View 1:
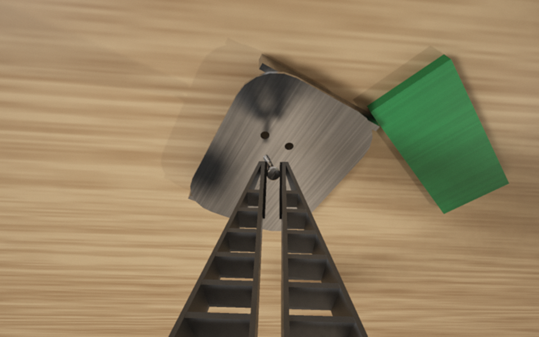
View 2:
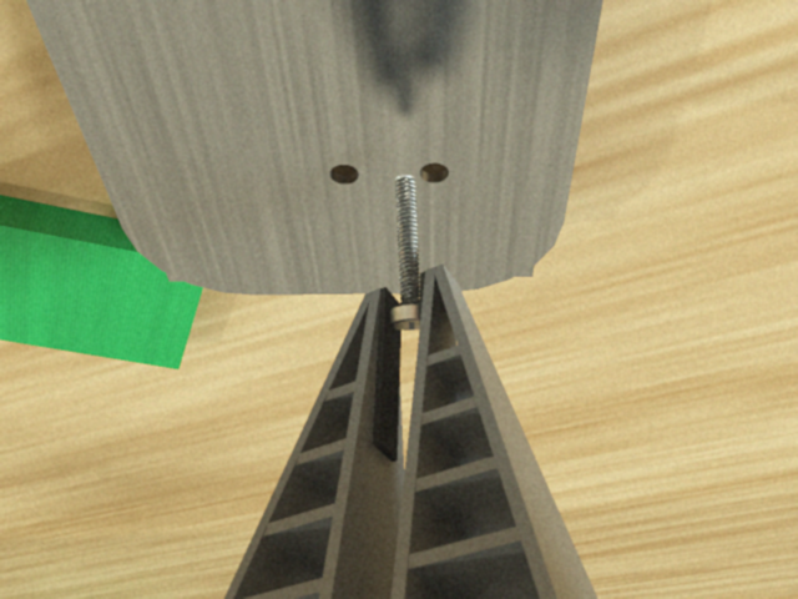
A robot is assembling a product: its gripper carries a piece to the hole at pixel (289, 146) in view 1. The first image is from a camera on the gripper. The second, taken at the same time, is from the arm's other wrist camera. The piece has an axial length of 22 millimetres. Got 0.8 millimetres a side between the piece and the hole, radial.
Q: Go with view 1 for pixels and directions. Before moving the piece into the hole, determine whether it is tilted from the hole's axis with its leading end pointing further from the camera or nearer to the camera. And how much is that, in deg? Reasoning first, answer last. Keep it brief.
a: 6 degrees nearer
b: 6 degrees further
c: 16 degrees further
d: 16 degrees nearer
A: If it were straight, the piece would be seen about 37° from end-on
It's seen about 21° from end-on
Its back end leans 37 - 21 = 16° nearer to the camera, so its leading end points further from the camera
Final answer: c
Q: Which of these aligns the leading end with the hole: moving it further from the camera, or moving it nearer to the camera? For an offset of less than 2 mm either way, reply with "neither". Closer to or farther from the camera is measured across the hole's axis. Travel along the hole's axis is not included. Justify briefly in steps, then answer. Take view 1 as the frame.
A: View 1: leading end at (266, 157), hole at (289, 146)
View 2: leading end at (405, 178), hole at (344, 174)
Let g be the gap along the axis, d the offset away from view 1's camera, and s the offset to the right in view 1
s ≈ -11.7 mm
In view 1 it looks 3.7 mm out along the axis: 0.58 g + 0.81 d + 0.05 s = 3.7
In view 2 it looks 0.1 mm out along the axis: 0.74 g - 0.51 d + 0.44 s = 0.1
Solving: g = 7.2 mm, d = 0.1 mm
Final answer: neither
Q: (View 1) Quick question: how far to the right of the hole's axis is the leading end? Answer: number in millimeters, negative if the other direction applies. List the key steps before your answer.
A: Leading end at (266, 157), hole at (289, 146)
Gap along the axis ≈ 7.2 mm
Pushed straight in, it lands at (265, 148)
Its miss has a component of 23.3 px to the left
Scale that way ≈ 1.98 px/mm
Offset = 23.3 / 1.98 = 11.8 mm
Final answer: -11.8
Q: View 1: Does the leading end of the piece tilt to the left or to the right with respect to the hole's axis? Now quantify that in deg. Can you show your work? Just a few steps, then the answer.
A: Leading end at (266, 157)
20 mm back along its center line: (272, 173)
If it were straight, that would be at (267, 184)
The difference has a component of 6.8 px to the right
At about 2.31 px/mm, that's 6.8 / 2.31 = 2.9 mm
Its back end leans asin(2.9 / 20) = 8° that way, so its leading end points to the left
Final answer: 8 degrees left
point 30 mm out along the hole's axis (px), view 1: (294, 186)
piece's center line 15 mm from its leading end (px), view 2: (409, 278)
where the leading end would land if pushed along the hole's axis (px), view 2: (405, 142)
